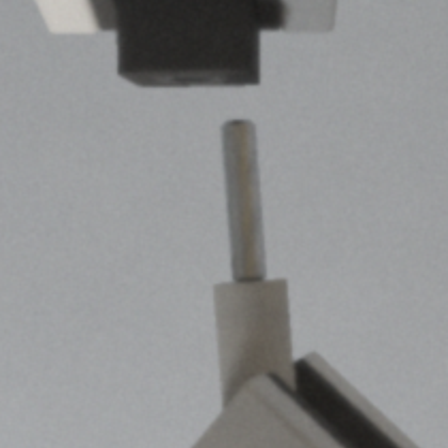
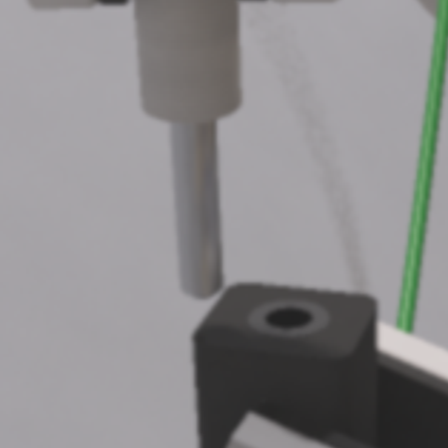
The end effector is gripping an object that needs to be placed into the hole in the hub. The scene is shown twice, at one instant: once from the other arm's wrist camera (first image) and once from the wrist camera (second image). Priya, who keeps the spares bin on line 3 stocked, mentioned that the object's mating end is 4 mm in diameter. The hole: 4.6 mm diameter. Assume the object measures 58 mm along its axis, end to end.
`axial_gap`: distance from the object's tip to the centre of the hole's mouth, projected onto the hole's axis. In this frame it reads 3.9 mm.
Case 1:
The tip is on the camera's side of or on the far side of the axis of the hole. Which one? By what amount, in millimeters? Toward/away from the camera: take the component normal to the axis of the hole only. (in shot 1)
far side, 6.4 mm

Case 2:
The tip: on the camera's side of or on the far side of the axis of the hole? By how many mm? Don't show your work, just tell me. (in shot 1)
far side, 6.4 mm

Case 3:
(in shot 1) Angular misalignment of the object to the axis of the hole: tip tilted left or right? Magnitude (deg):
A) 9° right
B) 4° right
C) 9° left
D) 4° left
D

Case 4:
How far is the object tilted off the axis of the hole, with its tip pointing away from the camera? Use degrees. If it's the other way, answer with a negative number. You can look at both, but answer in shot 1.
2

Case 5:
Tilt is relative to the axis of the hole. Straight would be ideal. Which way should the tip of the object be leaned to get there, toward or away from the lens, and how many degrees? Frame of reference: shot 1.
Toward the lens, 2°
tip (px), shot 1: (237, 120)
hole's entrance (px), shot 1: (191, 79)
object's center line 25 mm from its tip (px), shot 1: (254, 343)
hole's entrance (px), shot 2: (288, 318)
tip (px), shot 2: (201, 291)
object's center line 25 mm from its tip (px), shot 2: (187, 20)
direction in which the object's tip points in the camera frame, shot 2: [0.03, 0.81, 0.58]
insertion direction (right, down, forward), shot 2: [0.03, 0.85, 0.52]
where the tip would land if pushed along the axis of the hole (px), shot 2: (204, 330)
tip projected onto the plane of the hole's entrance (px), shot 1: (237, 85)

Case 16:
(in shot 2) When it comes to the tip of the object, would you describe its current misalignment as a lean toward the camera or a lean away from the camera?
Away
